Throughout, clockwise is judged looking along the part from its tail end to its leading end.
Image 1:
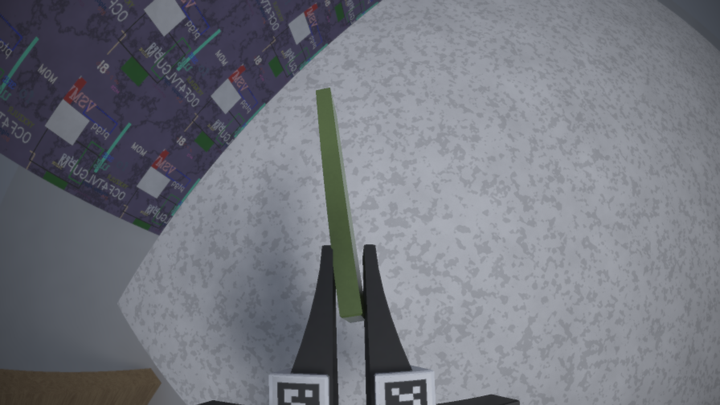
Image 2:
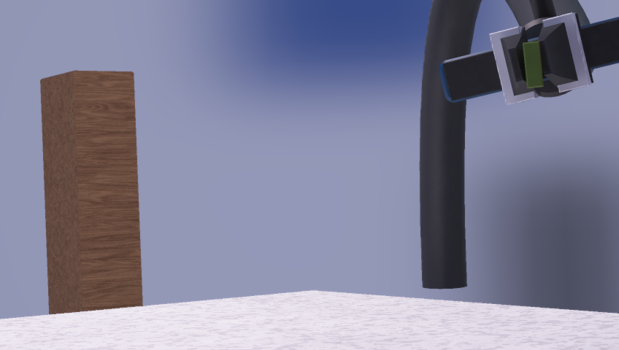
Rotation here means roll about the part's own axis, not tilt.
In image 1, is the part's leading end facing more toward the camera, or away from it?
away
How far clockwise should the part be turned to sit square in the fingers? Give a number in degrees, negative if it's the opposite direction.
7
